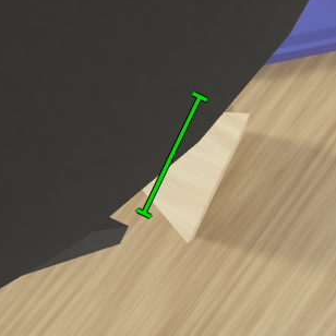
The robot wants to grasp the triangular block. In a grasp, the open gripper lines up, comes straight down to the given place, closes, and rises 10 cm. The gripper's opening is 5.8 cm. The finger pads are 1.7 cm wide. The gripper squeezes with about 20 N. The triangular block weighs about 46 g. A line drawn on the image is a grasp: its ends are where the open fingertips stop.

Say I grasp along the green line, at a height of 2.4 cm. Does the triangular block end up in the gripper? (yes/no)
yes
